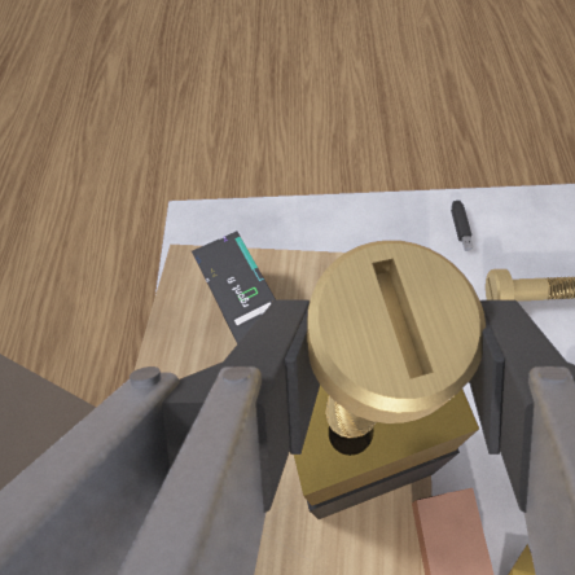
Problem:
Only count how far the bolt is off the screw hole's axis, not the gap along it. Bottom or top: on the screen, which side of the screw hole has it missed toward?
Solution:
bottom
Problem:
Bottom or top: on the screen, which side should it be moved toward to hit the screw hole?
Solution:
top
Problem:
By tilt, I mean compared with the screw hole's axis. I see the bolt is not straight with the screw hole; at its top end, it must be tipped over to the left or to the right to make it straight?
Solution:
It must be tipped to the left.
